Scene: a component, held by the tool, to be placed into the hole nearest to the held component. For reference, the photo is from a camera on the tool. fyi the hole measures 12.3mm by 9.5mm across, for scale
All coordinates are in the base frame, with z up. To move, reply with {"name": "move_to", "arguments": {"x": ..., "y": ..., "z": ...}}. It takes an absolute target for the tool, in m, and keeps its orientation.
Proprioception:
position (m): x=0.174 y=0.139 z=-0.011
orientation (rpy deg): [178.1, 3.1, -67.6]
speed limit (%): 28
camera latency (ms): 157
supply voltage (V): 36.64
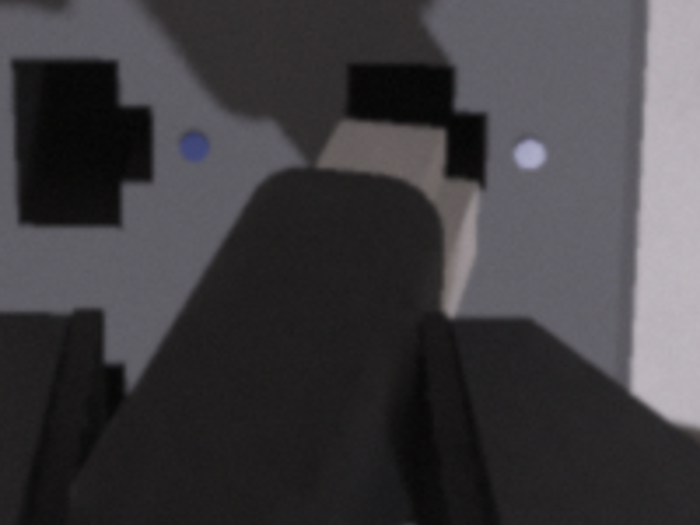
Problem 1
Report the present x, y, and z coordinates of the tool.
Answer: x=0.174 y=0.139 z=-0.011
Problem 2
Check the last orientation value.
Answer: [178.1, 3.1, -67.6]
